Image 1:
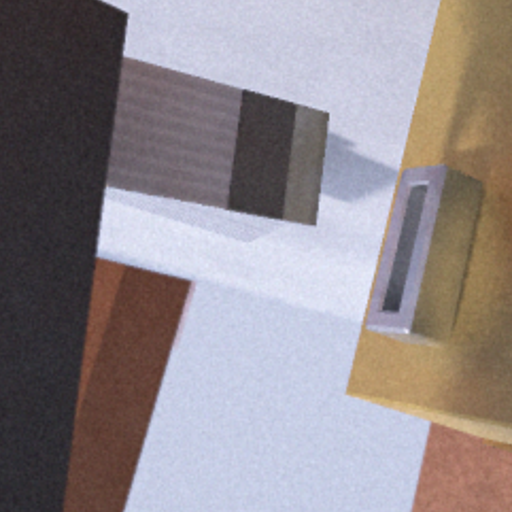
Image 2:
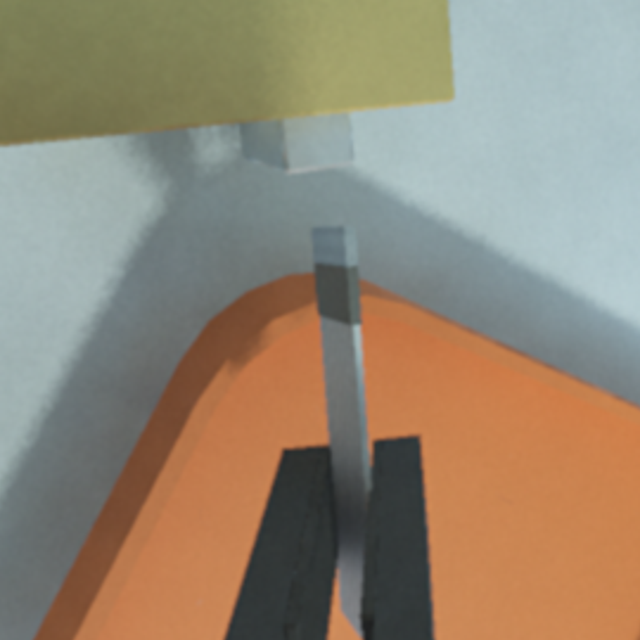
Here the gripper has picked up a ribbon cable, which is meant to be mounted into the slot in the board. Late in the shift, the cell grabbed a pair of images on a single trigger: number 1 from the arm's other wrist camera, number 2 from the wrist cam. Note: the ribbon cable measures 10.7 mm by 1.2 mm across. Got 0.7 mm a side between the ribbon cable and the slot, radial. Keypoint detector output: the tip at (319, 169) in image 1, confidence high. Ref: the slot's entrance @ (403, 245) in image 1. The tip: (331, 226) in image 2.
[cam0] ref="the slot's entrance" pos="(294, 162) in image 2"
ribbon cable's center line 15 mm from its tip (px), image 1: (185, 137)
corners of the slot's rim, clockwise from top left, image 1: (409, 184), (426, 183), (397, 310), (379, 309)
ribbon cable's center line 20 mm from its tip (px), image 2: (345, 412)
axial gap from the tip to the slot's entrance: 0.008 m
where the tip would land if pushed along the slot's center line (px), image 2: (324, 152)
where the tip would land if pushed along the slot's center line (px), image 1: (384, 197)

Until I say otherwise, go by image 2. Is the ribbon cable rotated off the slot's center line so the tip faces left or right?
right

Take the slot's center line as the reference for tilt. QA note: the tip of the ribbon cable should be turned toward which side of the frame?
Left

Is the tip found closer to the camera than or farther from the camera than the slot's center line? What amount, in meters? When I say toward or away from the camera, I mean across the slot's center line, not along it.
0.006 m farther

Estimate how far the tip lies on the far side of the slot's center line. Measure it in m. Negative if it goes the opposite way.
+0.006

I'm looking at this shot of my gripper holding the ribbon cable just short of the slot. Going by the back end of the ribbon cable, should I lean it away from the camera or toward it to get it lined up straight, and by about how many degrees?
Away from the camera, 11°

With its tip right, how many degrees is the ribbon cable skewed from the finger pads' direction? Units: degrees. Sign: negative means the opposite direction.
0

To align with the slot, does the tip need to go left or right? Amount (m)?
0.003 m left

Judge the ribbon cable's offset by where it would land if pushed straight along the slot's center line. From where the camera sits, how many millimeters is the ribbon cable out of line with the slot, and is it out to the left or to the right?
3 mm, to the right

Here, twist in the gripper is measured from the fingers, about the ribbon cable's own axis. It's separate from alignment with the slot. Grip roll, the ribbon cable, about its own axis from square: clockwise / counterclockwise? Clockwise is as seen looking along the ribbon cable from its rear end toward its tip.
clockwise

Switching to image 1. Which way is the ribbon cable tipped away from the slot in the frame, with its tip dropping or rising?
rising

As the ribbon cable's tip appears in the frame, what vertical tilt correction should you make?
Tip tilted down
